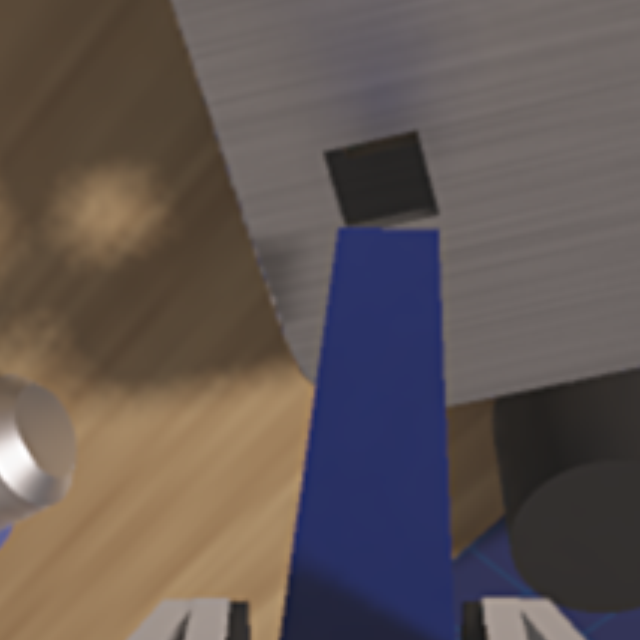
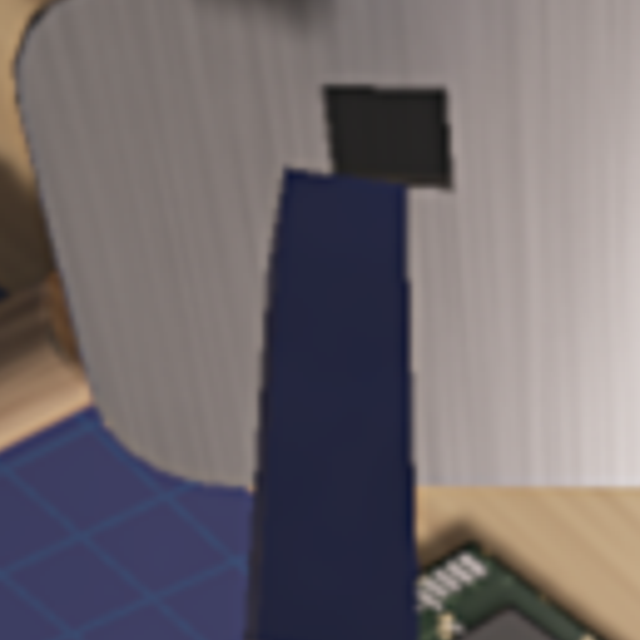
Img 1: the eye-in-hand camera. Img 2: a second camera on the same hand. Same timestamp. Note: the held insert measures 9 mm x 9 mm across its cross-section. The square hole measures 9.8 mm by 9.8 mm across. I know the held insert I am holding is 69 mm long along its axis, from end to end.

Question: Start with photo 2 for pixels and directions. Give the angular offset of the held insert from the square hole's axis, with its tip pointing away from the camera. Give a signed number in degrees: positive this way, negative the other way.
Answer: 2.5
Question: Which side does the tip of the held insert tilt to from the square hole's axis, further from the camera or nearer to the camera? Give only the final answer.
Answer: Further
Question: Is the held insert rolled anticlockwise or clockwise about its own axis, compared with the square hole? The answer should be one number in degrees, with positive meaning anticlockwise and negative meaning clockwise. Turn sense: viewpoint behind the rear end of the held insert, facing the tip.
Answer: -14.6
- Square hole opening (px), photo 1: (380, 184)
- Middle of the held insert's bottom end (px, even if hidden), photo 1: (388, 270)
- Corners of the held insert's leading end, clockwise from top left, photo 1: (344, 229), (432, 232), (430, 310), (344, 308)
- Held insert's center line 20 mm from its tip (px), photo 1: (381, 398)
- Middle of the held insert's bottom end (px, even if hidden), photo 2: (336, 221)
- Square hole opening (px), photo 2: (388, 138)
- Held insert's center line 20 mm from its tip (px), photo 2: (333, 397)
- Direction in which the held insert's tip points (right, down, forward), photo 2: [-0.11, -0.67, 0.73]
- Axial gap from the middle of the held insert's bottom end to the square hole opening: 11 mm
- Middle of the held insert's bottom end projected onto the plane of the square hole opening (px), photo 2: (351, 136)
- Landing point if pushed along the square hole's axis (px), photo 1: (385, 209)
